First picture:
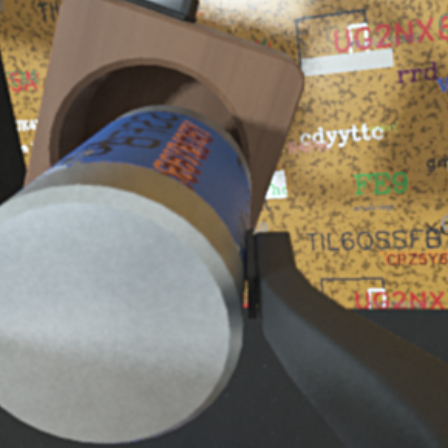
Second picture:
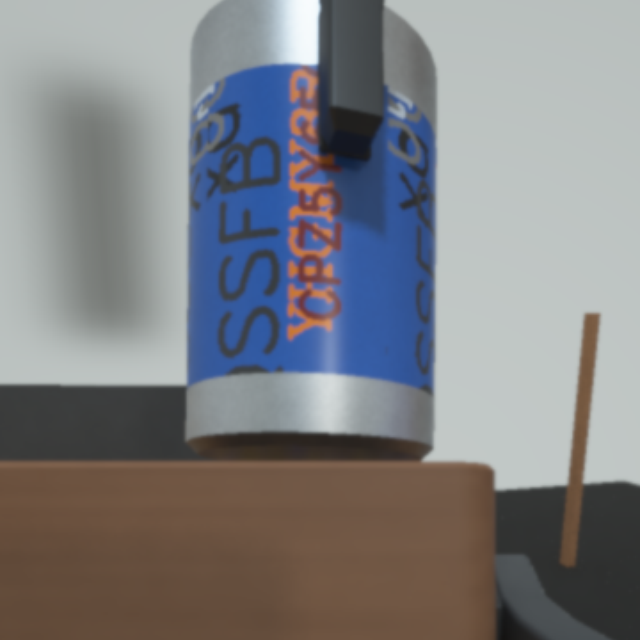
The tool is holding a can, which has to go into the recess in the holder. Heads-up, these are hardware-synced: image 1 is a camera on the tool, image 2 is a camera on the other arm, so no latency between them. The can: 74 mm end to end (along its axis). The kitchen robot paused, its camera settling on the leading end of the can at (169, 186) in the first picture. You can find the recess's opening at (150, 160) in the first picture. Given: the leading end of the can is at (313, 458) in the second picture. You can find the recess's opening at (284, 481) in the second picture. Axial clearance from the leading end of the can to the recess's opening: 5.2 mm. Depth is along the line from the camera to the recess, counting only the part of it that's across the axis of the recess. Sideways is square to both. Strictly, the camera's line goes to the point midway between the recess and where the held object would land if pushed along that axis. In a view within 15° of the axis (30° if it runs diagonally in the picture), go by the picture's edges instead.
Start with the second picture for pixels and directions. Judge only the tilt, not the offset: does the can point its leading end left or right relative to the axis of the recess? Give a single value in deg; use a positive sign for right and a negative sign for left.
0

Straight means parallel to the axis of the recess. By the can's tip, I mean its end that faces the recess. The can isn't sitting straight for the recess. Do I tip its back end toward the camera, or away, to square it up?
Away

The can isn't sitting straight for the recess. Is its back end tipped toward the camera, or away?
Toward

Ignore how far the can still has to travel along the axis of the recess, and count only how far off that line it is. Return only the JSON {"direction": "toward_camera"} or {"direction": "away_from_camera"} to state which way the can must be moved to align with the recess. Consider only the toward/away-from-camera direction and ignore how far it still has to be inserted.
{"direction": "toward_camera"}

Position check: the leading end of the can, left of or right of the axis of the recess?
right

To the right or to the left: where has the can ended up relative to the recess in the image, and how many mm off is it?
To the right, 5.4 mm
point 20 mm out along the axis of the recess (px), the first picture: (137, 180)
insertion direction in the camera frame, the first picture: [-0.03, -0.33, 0.94]
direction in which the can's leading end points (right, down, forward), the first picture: [0.00, -0.33, 0.95]
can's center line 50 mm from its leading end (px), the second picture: (316, 198)
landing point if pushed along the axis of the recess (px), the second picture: (313, 485)
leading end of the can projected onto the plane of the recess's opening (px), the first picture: (171, 180)

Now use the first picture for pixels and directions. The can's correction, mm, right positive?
-8.1 mm

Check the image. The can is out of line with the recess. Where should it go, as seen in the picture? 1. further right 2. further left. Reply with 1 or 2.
2
